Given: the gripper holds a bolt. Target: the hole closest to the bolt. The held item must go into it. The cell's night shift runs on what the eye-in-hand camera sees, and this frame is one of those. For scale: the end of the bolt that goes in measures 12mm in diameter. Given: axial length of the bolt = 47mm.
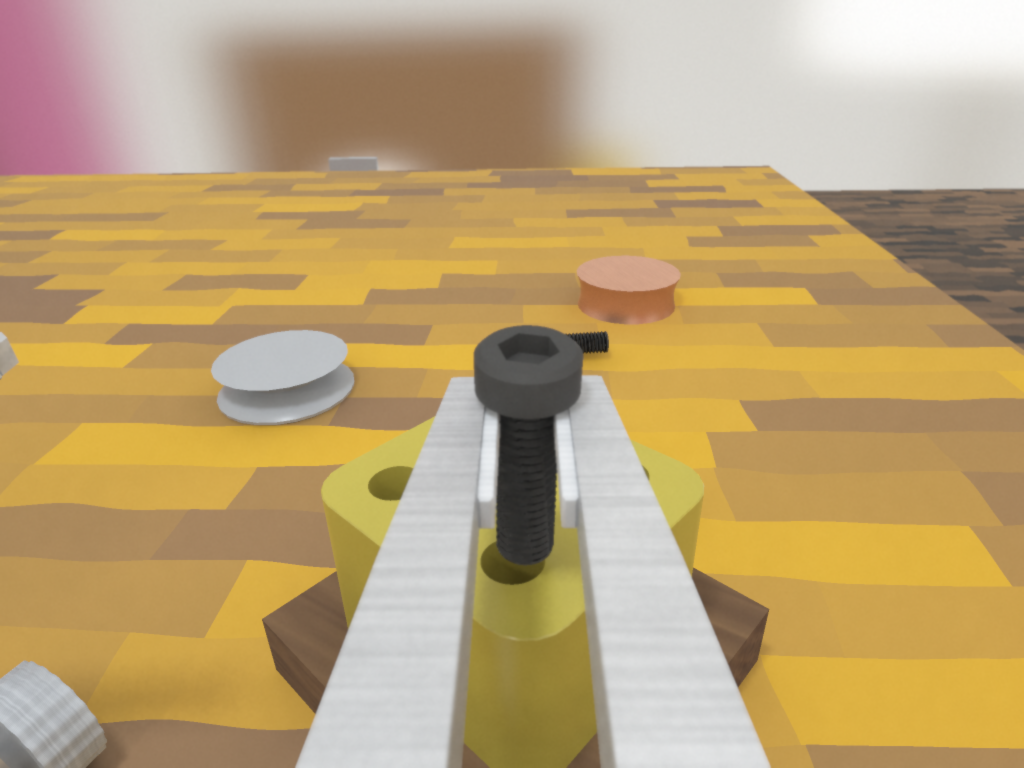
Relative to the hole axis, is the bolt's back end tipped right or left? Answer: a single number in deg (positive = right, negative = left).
1.3
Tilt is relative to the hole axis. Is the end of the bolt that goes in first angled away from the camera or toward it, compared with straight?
away
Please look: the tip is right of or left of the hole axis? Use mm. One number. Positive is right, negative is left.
2.6
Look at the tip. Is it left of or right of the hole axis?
right
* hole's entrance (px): (512, 560)
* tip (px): (525, 544)
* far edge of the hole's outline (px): (512, 537)
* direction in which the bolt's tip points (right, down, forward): [0.00, 0.84, 0.54]
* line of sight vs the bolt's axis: 43.0°
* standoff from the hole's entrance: 4.0 mm
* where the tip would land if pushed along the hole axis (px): (525, 559)
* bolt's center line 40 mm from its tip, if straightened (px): (522, 374)
